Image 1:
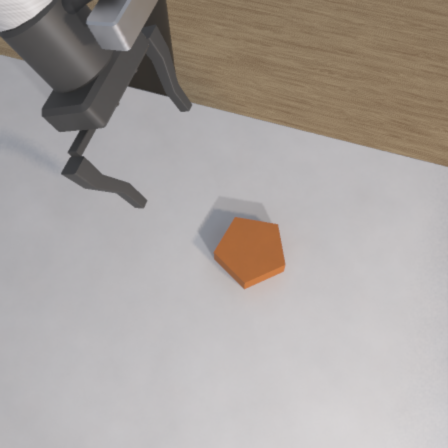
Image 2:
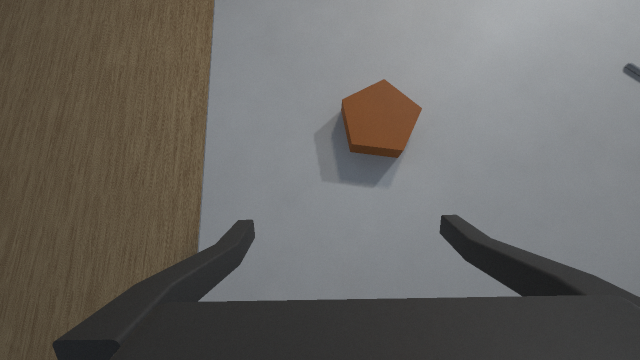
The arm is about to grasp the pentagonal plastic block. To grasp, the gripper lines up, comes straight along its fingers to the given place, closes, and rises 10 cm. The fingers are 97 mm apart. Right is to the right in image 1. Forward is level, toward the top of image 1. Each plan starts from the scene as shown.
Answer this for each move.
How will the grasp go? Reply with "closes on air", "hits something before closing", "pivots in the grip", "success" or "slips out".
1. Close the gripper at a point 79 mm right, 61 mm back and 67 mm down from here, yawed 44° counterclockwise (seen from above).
success
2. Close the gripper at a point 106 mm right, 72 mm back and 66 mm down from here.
slips out
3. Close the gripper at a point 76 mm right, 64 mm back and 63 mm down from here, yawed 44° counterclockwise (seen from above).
success
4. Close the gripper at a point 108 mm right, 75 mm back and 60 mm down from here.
slips out
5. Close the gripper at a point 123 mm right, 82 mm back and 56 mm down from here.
closes on air
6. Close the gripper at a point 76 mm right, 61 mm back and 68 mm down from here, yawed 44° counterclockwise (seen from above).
success
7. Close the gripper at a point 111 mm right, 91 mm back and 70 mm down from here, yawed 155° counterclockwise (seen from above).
closes on air
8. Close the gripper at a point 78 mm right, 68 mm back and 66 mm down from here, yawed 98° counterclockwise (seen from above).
success
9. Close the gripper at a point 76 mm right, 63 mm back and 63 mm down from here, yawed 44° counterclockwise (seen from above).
success
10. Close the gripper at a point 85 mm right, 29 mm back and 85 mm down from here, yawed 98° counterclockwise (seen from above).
hits something before closing
